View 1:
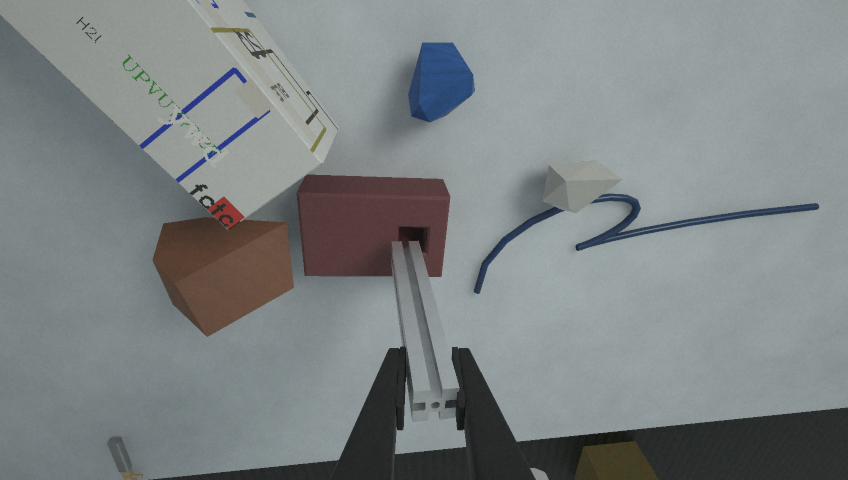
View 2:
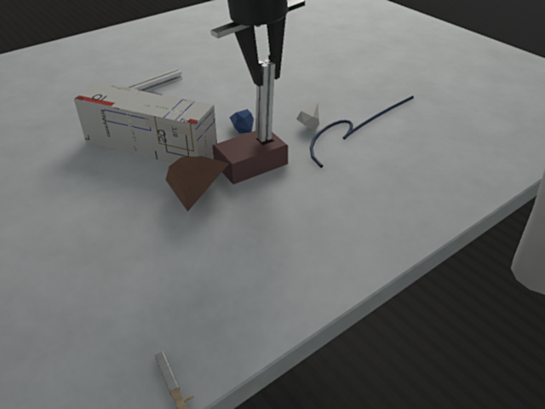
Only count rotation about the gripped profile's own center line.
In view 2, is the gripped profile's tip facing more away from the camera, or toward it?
Away
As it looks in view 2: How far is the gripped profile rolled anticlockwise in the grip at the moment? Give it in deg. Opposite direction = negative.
-2
